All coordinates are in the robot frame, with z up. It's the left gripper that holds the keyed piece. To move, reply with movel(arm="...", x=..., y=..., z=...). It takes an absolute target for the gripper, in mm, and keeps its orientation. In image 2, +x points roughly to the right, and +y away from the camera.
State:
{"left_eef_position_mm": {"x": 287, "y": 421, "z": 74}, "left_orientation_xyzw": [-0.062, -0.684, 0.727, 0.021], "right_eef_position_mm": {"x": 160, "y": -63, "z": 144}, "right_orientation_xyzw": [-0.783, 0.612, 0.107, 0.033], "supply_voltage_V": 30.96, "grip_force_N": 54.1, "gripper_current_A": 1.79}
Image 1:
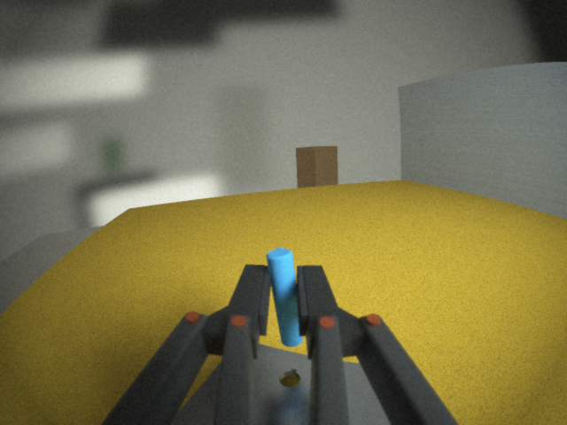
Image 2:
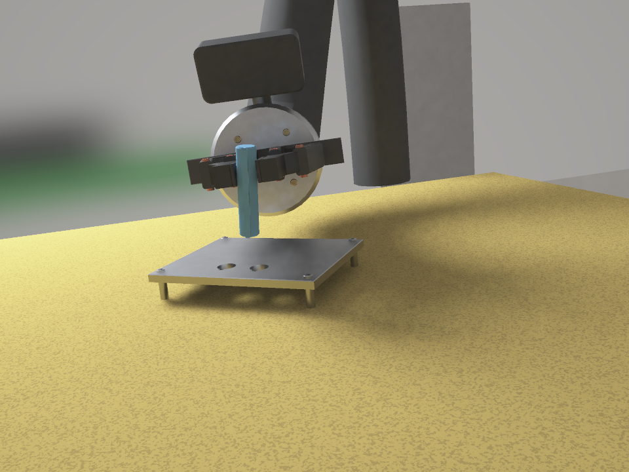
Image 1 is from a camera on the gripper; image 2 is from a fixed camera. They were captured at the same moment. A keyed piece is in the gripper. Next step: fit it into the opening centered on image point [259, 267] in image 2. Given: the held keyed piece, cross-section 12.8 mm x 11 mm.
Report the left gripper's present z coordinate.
74

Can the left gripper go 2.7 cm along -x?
movel(arm="left", x=260, y=421, z=74)
